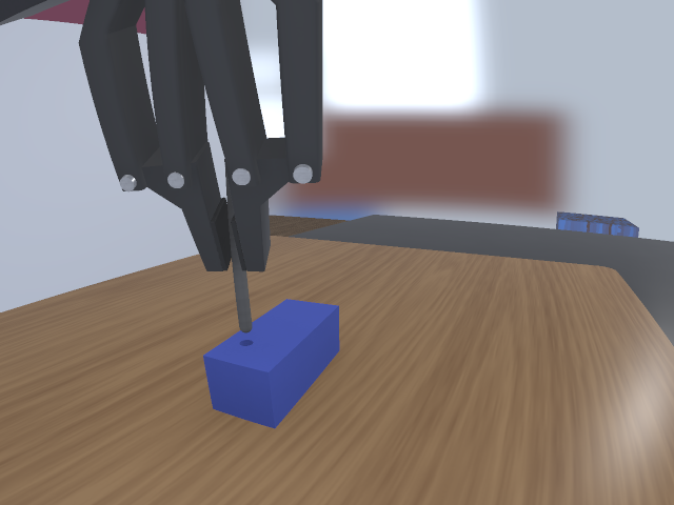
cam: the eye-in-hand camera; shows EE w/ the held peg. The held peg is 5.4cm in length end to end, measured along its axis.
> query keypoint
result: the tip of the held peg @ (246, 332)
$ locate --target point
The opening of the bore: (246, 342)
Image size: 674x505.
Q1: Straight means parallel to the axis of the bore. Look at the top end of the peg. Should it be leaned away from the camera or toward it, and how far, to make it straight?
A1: Toward the camera, 5.6 degrees
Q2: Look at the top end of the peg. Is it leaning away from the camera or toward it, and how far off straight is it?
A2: Away from the camera, 5.6 degrees
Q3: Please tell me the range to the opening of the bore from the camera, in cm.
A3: 12.8 cm
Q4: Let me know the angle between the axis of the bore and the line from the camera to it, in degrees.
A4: 64.1 degrees
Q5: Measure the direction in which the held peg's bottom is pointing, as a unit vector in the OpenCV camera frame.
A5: [0.06, 0.99, 0.12]
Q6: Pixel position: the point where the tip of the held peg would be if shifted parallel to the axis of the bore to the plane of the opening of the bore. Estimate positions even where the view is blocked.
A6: (247, 343)
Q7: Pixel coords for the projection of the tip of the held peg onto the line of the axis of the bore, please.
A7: (245, 332)
